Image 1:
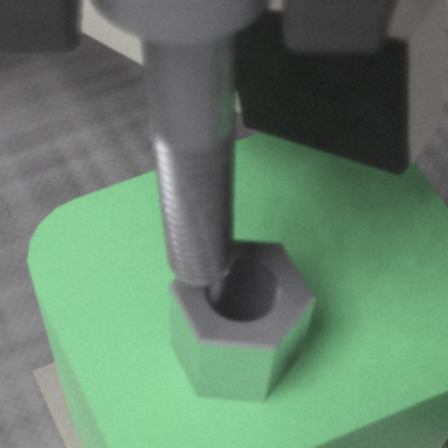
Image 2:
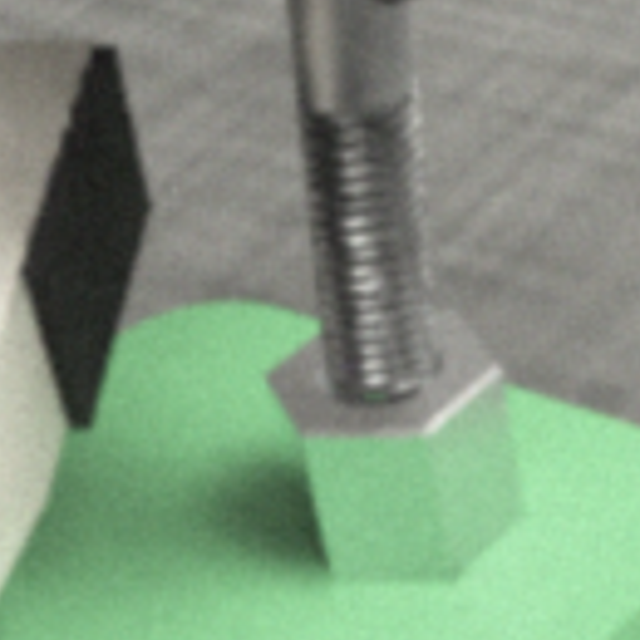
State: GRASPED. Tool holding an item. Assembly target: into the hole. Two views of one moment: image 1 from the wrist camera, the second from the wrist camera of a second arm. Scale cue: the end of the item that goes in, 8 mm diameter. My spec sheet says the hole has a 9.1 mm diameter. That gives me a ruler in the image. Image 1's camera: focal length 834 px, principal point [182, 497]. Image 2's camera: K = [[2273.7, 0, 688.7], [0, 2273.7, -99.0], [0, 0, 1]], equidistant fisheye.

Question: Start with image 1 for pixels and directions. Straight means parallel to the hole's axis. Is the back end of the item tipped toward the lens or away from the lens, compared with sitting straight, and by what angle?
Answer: Toward the lens, 3°
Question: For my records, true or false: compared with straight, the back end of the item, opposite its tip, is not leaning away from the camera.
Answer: True
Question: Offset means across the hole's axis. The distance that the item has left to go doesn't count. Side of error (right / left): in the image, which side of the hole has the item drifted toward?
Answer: Left
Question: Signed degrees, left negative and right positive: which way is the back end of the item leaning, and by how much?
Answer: -3°
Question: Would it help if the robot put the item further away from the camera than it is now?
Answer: No
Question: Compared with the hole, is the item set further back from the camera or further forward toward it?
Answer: Further back
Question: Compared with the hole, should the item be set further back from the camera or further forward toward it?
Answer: Further forward
